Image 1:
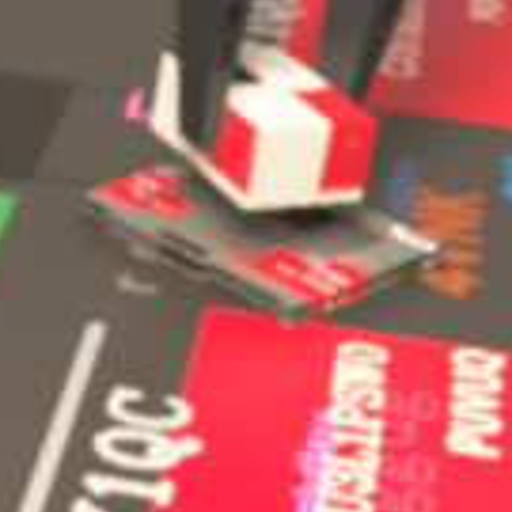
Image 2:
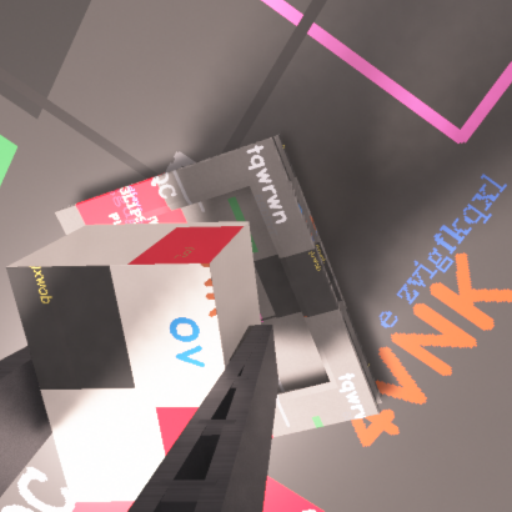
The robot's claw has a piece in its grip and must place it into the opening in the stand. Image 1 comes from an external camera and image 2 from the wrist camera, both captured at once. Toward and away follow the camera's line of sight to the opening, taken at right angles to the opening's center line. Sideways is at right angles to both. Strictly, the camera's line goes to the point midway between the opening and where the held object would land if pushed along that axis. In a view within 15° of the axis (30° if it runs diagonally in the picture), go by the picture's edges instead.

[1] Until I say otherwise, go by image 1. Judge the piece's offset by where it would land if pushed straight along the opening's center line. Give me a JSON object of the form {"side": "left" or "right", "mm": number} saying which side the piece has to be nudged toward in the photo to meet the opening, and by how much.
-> {"side": "right", "mm": 3.3}

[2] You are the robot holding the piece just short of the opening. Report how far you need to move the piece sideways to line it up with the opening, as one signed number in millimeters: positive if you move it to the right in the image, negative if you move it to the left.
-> +3.3 mm

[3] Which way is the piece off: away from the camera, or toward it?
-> away

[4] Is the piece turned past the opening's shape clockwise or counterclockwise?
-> clockwise

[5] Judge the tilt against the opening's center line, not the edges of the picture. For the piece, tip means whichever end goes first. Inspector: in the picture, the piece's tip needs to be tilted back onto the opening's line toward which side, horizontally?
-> Right
